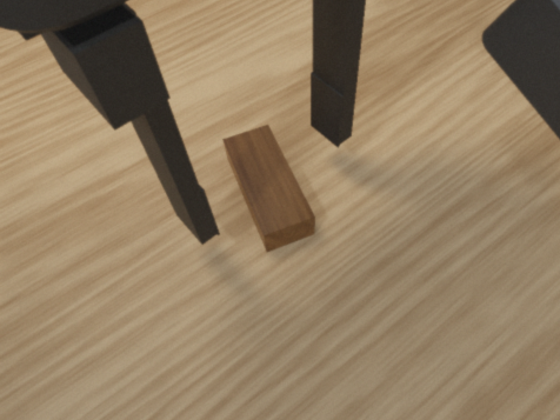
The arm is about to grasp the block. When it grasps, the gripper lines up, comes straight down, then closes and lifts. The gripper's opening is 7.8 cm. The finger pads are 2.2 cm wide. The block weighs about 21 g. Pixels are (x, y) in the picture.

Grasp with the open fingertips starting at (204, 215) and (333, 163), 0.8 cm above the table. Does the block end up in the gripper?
Yes.
